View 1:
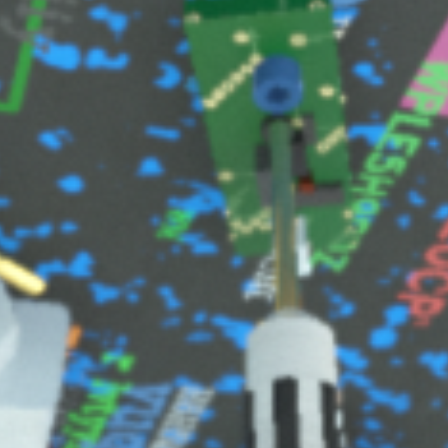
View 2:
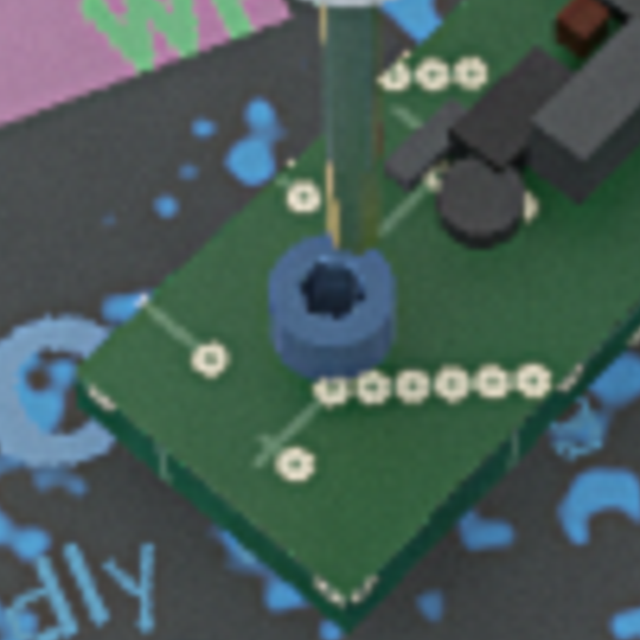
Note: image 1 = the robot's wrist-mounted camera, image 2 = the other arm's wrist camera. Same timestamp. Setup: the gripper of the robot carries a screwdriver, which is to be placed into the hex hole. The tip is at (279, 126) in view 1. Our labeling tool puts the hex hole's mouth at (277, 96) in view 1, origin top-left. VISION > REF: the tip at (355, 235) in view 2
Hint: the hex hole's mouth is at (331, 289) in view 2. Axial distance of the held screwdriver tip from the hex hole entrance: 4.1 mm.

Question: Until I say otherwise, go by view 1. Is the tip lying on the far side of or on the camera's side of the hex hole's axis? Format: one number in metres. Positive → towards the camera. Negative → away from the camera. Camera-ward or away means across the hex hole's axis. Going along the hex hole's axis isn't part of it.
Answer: -0.0020

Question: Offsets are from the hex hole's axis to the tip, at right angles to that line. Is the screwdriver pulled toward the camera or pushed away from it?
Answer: pushed

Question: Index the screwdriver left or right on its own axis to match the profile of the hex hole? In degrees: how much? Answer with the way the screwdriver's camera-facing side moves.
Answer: Unclear from this view: somewhere between 13° left and 17° right. I'd look again from closer, or from another side.
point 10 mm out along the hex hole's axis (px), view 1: (280, 148)
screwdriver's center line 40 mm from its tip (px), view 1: (292, 395)
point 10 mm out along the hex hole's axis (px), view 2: (329, 207)
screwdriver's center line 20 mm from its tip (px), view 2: (352, 56)
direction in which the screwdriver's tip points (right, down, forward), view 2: [-0.02, 0.47, 0.88]
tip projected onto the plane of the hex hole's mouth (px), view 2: (356, 268)
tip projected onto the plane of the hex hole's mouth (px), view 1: (278, 105)
